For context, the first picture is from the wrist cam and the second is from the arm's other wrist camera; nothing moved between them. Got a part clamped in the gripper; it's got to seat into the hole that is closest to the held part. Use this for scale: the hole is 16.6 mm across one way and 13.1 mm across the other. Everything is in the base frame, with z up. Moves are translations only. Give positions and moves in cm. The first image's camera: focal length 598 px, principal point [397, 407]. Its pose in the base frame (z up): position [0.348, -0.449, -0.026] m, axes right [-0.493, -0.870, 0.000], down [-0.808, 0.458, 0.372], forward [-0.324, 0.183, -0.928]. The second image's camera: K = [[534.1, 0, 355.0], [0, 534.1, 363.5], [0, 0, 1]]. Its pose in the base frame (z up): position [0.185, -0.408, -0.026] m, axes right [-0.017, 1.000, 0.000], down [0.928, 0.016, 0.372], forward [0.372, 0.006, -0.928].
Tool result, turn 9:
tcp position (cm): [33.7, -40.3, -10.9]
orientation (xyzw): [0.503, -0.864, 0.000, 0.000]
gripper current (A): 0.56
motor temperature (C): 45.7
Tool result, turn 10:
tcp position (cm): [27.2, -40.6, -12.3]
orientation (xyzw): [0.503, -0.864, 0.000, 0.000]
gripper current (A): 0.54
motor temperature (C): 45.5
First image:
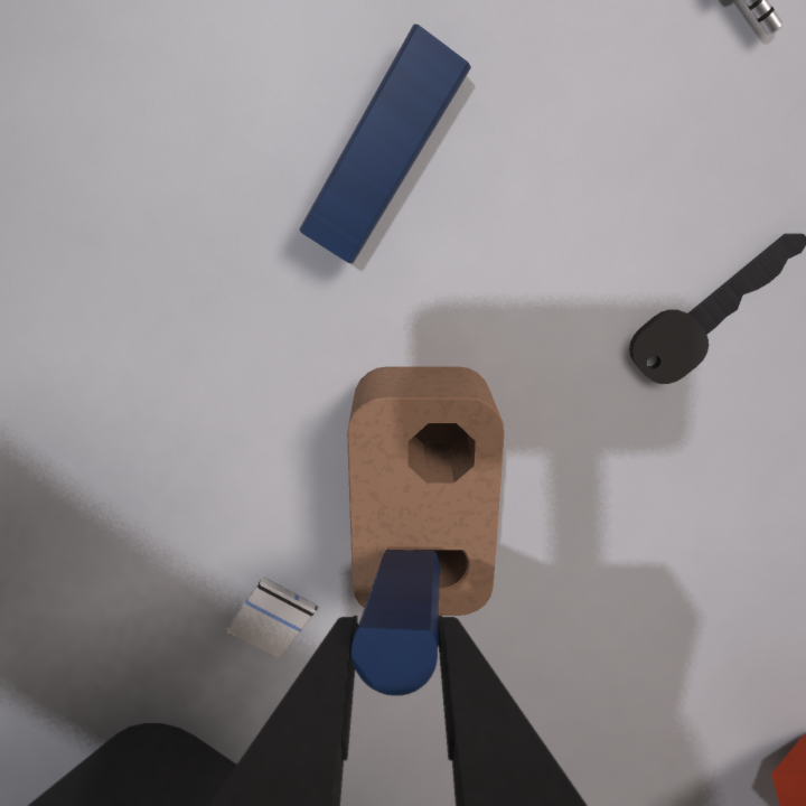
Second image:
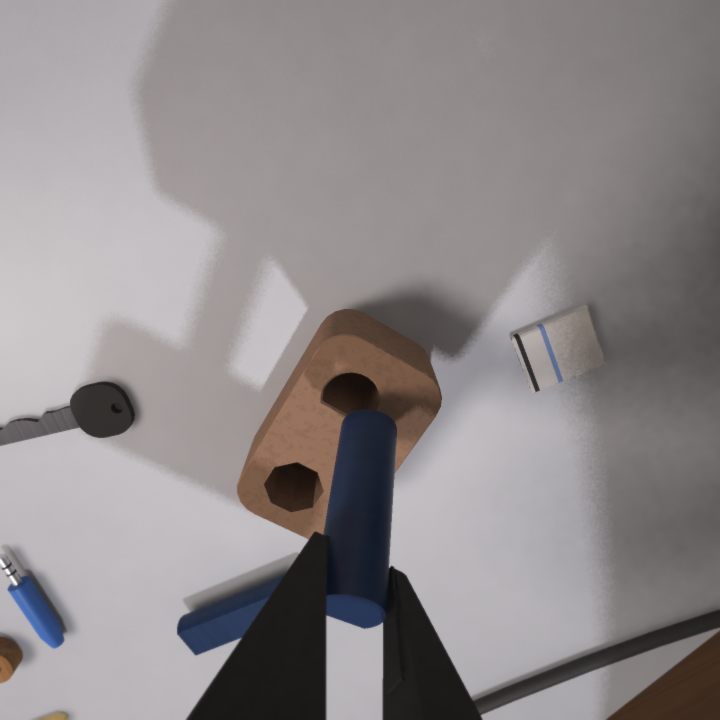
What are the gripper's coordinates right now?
[27.2, -40.6, -12.3]
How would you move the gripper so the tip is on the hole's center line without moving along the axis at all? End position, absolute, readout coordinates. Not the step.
[26.5, -41.1, -12.3]
